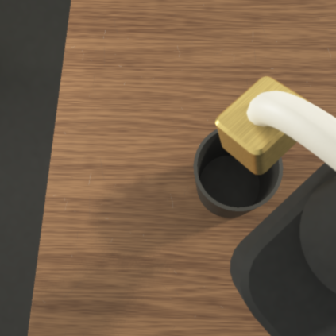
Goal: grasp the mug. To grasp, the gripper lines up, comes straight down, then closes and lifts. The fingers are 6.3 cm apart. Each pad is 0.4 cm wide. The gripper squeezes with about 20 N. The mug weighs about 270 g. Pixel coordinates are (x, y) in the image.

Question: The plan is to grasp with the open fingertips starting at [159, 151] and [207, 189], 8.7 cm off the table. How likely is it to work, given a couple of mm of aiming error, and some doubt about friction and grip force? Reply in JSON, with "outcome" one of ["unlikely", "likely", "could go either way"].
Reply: {"outcome": "could go either way"}
